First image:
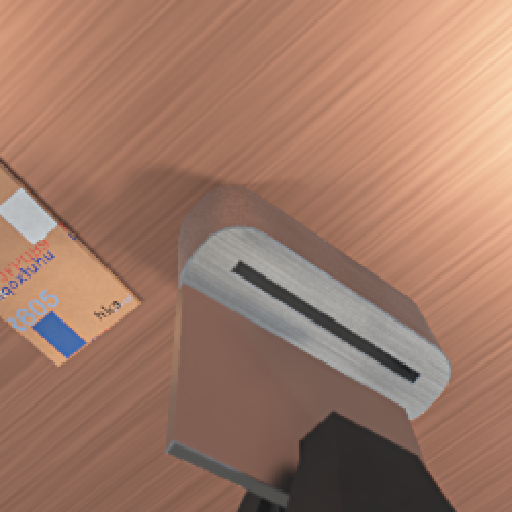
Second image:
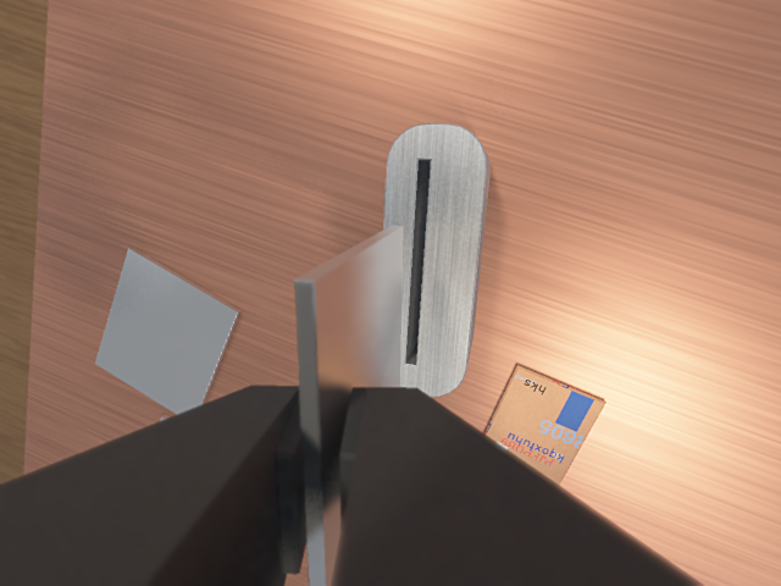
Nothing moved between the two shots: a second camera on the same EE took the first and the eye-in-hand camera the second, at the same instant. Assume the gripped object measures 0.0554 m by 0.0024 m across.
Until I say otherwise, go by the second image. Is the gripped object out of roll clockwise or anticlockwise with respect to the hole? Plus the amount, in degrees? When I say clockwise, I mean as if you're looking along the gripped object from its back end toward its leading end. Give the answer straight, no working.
2° anticlockwise
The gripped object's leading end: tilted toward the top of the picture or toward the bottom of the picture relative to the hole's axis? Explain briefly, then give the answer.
Leading end at (395, 348)
50 mm back along its center line: (312, 497)
If it were straight, that would be at (304, 486)
The difference has a component of 10.3 px toward the bottom of the picture
At about 7.0 px/mm, that's 10.3 / 7.0 = 1.5 mm
Its back end leans asin(1.5 / 50) = 2° that way, so its leading end points toward the top of the picture
Answer: up
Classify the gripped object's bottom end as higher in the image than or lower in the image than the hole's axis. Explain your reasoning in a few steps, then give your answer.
Leading end at (395, 348), hole at (417, 268)
Gap along the axis ≈ 24.6 mm
Pushed straight in, it lands at (415, 317)
Its miss has a component of 49.6 px toward the bottom of the picture
Scale that way ≈ 3.55 px/mm
Offset = 49.6 / 3.55 = 14.0 mm
Answer: lower
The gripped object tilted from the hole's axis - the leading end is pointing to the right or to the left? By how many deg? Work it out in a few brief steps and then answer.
Leading end at (395, 348)
50 mm back along its center line: (312, 497)
If it were straight, that would be at (304, 486)
The difference has a component of 7.6 px to the right
At about 7.62 px/mm, that's 7.6 / 7.62 = 1.0 mm
Its back end leans asin(1.0 / 50) = 1° that way, so its leading end points to the left
Answer: 1° left
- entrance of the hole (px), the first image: (332, 326)
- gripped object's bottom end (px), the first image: (298, 353)
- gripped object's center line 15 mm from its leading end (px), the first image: (306, 393)
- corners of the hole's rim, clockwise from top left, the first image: (239, 261), (421, 375), (413, 384), (231, 271)
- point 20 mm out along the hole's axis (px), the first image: (347, 370)
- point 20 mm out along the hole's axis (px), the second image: (401, 283)
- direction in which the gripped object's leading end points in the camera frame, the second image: [0.21, -0.27, 0.94]
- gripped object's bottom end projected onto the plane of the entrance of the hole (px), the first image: (284, 299)
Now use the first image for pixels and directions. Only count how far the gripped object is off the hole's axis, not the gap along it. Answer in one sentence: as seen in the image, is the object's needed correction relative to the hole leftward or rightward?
Its needed correction is rightward.
